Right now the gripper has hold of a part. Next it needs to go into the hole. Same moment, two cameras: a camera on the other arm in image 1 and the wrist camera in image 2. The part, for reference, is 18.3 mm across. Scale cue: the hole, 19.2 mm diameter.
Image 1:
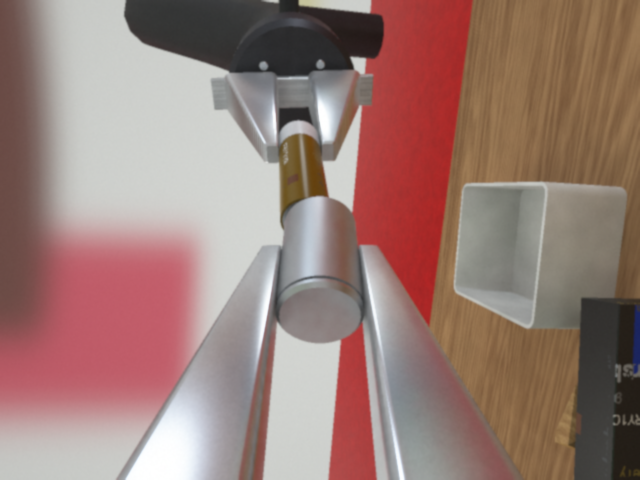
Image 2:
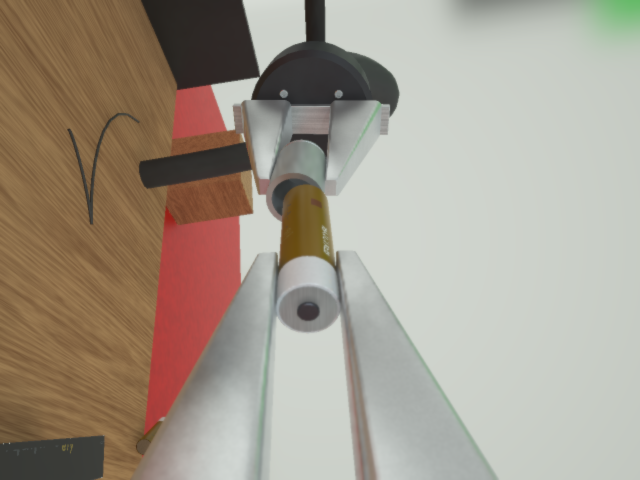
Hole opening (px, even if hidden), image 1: (319, 226)
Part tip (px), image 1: (306, 220)
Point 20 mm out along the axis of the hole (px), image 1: (319, 195)
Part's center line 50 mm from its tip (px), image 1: (300, 154)
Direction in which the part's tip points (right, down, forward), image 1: [0.08, 0.61, -0.79]
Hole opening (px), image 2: (294, 200)
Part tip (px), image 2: (305, 204)
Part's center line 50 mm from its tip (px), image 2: (307, 278)
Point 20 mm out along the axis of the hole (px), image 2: (290, 223)
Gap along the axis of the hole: 3.8 mm
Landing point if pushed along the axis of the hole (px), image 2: (306, 200)
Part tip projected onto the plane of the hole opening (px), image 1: (306, 227)
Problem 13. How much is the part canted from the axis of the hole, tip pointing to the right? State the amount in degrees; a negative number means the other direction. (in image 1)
5
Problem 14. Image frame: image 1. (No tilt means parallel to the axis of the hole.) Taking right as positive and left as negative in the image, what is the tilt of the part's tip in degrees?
5°
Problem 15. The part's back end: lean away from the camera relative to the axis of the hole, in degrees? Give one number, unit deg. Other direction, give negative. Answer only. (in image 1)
0
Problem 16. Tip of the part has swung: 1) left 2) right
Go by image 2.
1
